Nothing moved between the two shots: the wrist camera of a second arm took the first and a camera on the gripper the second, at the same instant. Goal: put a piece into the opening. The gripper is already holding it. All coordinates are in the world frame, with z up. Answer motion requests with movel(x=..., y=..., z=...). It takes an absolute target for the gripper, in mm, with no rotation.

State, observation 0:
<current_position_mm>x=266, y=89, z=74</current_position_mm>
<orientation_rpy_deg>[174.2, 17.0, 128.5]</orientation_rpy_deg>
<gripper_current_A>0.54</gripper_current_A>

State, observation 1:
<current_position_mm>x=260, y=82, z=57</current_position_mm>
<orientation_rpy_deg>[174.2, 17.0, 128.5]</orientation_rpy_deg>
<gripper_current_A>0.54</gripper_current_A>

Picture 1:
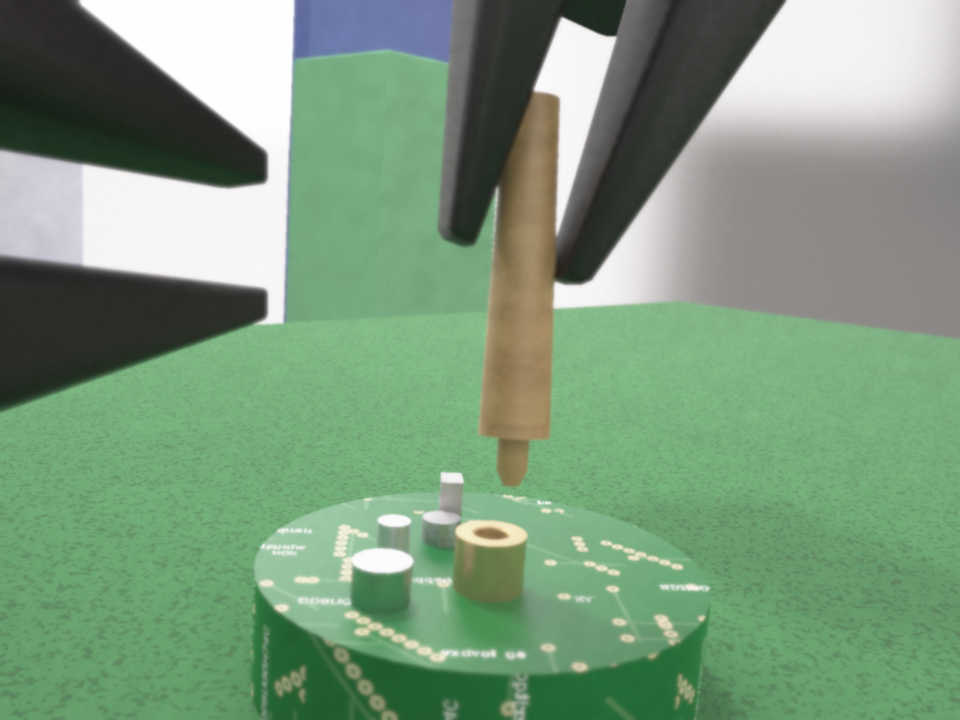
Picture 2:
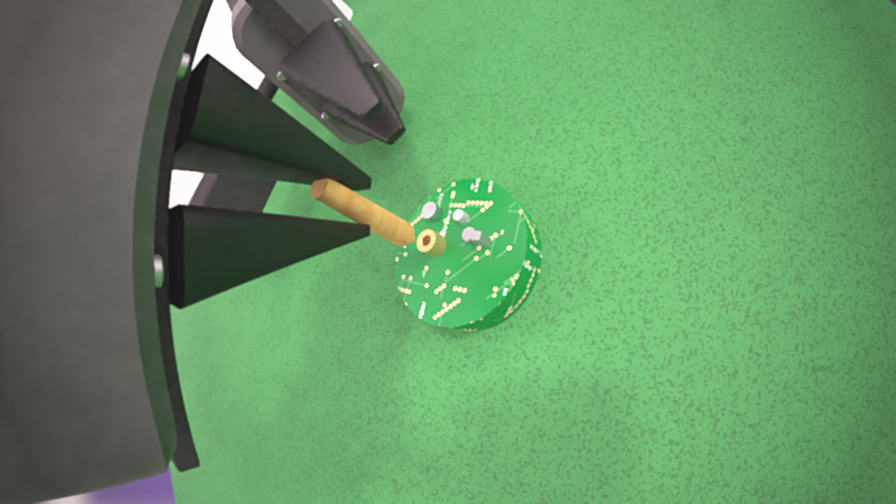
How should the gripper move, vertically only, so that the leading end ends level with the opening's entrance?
movel(x=260, y=82, z=50)
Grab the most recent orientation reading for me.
[174.2, 17.0, 128.5]
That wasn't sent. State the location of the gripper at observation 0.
x=266, y=89, z=74
